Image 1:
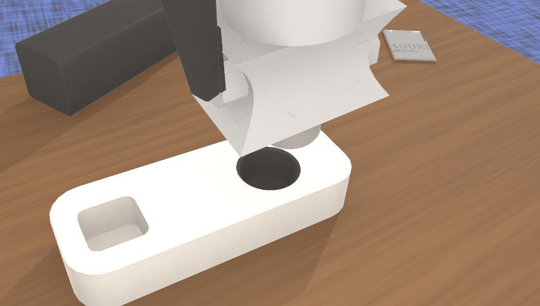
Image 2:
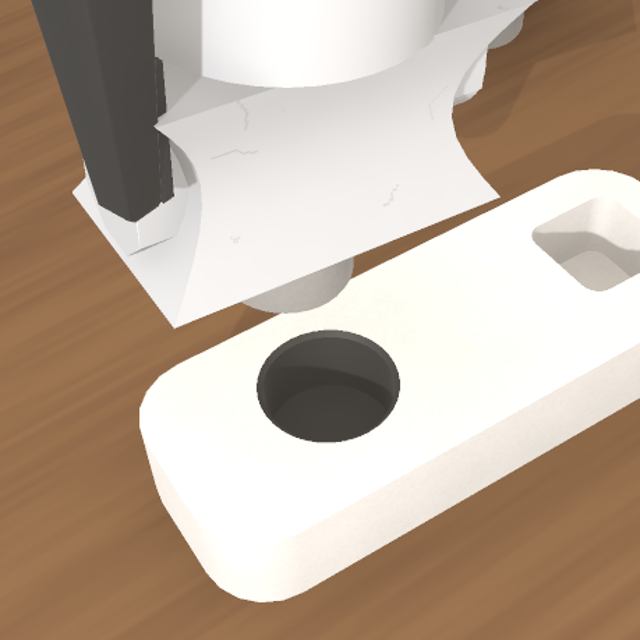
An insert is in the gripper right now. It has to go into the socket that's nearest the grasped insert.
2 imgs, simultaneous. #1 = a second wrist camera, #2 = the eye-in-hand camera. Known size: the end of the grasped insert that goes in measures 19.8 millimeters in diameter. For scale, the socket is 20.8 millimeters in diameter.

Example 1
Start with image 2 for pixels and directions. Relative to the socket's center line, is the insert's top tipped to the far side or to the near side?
Far side
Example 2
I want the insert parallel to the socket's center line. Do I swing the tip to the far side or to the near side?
Far side
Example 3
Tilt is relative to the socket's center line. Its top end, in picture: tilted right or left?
right
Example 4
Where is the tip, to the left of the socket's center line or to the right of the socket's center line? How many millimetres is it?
Left, 5.1 mm
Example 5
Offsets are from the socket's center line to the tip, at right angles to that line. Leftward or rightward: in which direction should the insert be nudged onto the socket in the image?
Rightward
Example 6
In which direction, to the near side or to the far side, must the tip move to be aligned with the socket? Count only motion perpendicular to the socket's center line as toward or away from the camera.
Near side
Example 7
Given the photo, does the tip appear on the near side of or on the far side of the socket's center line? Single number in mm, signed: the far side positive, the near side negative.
+5.0
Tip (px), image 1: (289, 128)
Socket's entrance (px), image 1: (268, 167)
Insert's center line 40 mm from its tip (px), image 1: (291, 14)
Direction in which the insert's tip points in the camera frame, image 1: [0.01, 0.71, 0.71]
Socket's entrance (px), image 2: (328, 384)
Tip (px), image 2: (285, 268)
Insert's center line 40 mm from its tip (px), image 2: (285, 20)
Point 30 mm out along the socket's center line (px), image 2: (319, 248)
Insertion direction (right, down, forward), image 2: [0.08, 0.65, 0.75]
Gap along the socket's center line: 21.4 mm
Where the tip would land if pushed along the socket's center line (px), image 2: (293, 361)
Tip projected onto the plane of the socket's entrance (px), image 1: (283, 177)
